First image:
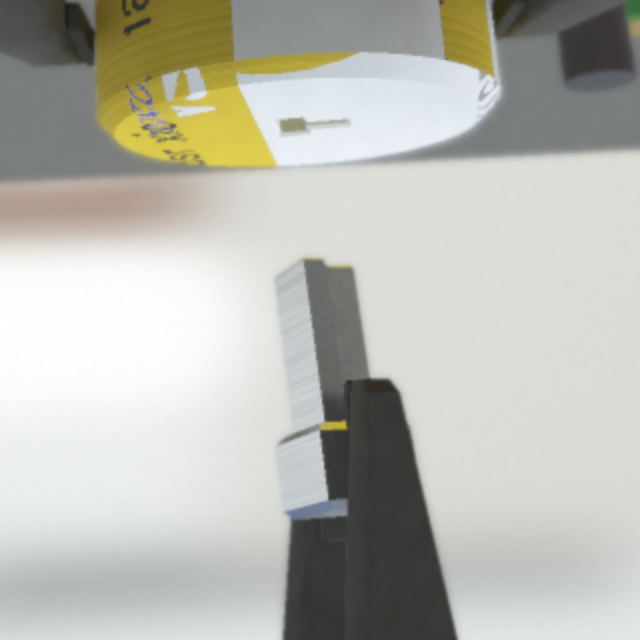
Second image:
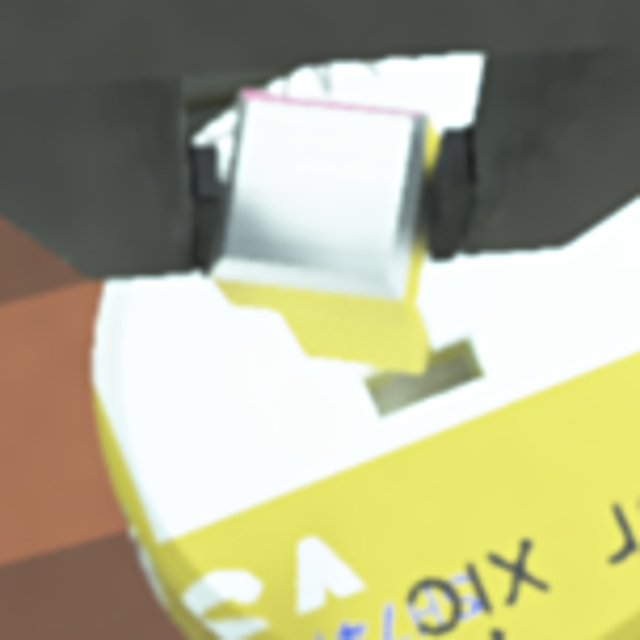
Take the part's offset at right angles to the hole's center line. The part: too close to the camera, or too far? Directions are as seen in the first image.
Too close

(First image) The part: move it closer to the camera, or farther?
Farther

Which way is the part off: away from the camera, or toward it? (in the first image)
toward

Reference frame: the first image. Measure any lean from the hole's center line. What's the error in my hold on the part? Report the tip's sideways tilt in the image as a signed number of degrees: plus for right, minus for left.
-4°

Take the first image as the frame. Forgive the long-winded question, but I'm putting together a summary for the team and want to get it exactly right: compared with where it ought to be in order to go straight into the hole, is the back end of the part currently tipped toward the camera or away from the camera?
Toward

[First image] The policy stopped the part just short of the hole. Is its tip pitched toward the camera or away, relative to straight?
Its tip is pitched away from the camera.

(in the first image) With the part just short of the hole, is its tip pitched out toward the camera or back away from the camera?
Back away from the camera
